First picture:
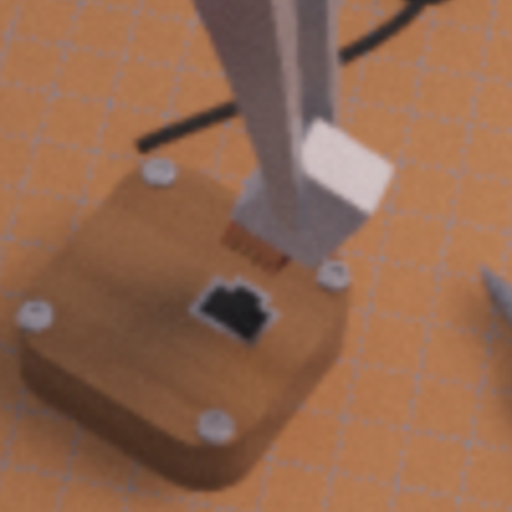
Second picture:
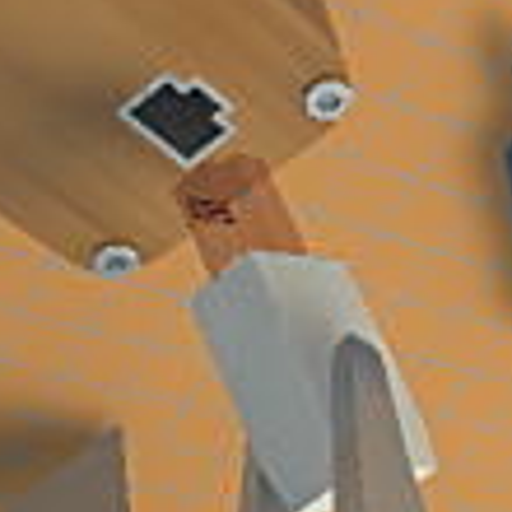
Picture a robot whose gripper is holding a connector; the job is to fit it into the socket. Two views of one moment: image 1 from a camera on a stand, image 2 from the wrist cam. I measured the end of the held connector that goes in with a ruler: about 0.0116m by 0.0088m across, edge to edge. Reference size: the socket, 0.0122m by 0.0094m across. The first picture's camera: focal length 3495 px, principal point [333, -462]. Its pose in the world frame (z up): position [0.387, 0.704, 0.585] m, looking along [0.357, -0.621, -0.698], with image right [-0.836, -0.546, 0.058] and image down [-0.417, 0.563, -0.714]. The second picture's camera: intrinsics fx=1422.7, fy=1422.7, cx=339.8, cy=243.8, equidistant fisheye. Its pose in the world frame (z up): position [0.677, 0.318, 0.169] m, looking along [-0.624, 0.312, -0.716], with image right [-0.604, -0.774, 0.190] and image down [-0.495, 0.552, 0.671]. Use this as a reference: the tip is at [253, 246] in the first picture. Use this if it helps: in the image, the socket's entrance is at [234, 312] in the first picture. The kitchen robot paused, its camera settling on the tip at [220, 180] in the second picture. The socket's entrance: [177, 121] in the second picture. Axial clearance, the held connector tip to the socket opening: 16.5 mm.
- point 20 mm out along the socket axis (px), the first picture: [238, 252]
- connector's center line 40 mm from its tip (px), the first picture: [334, 174]
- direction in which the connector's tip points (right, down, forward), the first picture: [-0.38, 0.48, 0.79]
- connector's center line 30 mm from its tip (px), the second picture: [315, 384]
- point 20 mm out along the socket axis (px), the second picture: [194, 218]
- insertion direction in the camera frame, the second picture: [-0.19, -0.67, 0.72]
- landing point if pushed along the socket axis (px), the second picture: [204, 101]
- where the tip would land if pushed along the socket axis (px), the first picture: [249, 295]
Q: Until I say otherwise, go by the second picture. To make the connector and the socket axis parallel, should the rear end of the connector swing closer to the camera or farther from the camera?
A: closer
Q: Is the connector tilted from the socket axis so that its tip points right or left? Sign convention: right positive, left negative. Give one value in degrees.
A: -12
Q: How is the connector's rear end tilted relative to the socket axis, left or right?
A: right
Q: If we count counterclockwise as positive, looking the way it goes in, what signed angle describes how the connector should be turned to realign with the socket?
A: -11°
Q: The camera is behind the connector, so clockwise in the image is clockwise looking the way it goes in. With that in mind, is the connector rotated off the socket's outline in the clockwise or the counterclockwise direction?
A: It's rotated off in the counterclockwise direction.
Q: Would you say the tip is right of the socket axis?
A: yes
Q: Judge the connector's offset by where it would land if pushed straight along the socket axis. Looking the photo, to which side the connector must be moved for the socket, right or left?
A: Left
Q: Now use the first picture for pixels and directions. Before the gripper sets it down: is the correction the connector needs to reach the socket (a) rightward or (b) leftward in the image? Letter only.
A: b
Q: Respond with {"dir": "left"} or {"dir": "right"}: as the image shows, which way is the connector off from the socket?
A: {"dir": "right"}
